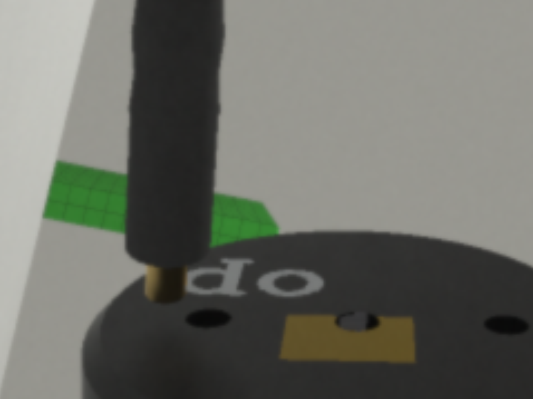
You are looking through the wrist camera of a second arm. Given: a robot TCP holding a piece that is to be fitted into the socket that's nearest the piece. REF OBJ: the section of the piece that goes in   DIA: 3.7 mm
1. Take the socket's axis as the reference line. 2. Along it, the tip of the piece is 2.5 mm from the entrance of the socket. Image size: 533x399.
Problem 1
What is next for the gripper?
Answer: Tilt the piece's back end 3° to the left and 9° away from the viewer, pivoting on its leading end. Move the piece 3.9 mm to the right. Then slide it straight in.
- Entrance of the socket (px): [208, 318]
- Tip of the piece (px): [165, 293]
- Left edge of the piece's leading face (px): [144, 293]
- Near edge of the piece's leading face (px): [165, 304]
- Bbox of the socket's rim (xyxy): [185, 308, 231, 328]
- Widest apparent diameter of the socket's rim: 47 px
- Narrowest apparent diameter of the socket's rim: 19 px
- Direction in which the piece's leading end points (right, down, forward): [-0.10, 0.95, 0.30]
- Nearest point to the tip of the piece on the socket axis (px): [208, 292]
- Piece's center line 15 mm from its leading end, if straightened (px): [165, 133]
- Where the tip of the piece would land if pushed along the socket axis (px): [165, 319]
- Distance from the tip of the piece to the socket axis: 3.9 mm
